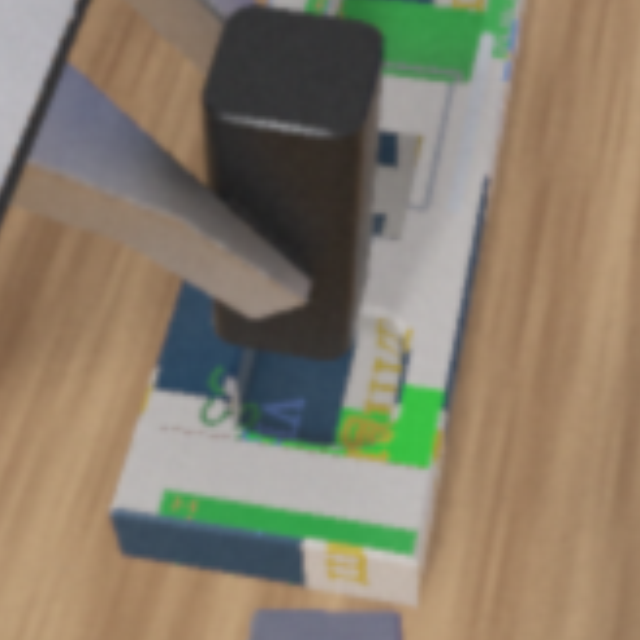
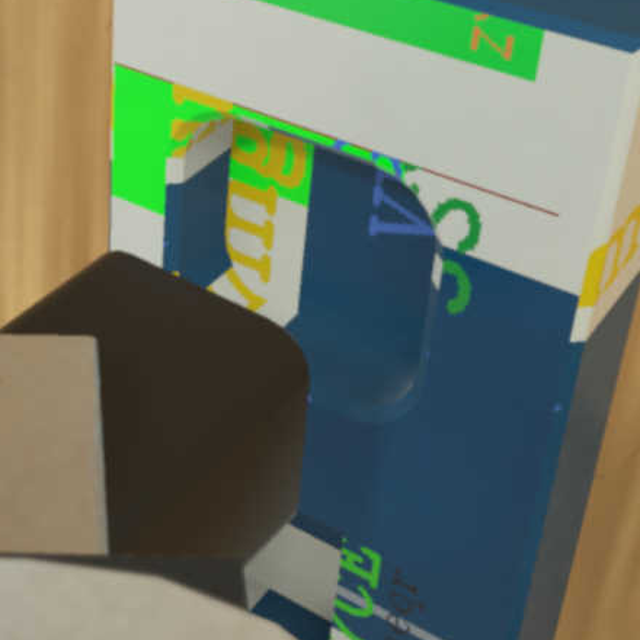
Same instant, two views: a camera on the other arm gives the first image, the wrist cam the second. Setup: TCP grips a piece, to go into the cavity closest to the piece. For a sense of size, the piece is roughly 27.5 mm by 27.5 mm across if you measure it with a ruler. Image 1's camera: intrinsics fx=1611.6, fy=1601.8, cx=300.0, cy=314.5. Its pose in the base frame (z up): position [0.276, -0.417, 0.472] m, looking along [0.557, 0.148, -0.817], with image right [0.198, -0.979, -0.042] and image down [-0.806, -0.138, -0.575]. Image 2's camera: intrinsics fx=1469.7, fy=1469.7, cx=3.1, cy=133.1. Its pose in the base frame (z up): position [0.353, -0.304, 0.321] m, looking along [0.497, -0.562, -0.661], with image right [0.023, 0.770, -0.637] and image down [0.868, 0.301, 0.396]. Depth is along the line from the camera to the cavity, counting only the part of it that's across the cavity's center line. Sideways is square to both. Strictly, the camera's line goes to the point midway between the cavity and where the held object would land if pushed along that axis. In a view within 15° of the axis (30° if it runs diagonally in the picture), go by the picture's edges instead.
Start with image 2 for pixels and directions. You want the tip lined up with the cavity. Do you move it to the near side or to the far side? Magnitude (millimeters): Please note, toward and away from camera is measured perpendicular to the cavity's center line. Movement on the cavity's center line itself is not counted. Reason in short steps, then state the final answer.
Image 2: tip at [196, 384], cavity at [290, 268]
Image 1: tip at [292, 299], cavity at [318, 370]
Let g be the gap along the axis, d the offset away from image 2's camera, and s the offset downward in image 2
s ≈ 2.5 mm
In image 2 it looks 15.8 mm out along the axis: 0.68 g + 0.73 d - 0.01 s = 15.8
In image 1 it looks -4.3 mm across the axis (right is positive): 0.73 d - 0.68 s = -4.3
Solving: g = 27.1 mm, d = -3.6 mm
Answer: Far side, 3.6 mm
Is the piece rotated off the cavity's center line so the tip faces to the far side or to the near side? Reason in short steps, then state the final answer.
Tip at [196, 384]
10 mm back along its center line: [139, 434]
If it were straight, that would be at [143, 434]
The difference has a component of 2.9 px to the far side
At about 6.08 px/mm, that's 2.9 / 6.08 = 0.5 mm
Its back end leans asin(0.5 / 10) = 3° that way, so its tip points to the near side
Answer: Near side
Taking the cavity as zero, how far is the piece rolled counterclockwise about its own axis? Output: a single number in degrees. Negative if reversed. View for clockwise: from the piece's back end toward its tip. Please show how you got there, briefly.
Across its tip, its midline runs from [101, 335] to [302, 439]
Matched to the cavity, that would run from [101, 335] to [302, 439]
So it's rolled about 0°
Answer: 0
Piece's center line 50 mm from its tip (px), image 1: [293, 127]
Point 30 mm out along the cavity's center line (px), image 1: [313, 286]
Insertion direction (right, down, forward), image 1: [0.04, 0.57, 0.82]
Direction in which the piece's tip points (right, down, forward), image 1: [-0.01, 0.59, 0.81]
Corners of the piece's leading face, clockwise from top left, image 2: [101, 239], [311, 338], [293, 532], [101, 423]
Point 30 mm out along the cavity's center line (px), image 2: [149, 395]
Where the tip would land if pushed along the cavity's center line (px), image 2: [321, 269]
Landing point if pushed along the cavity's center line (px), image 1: [298, 373]
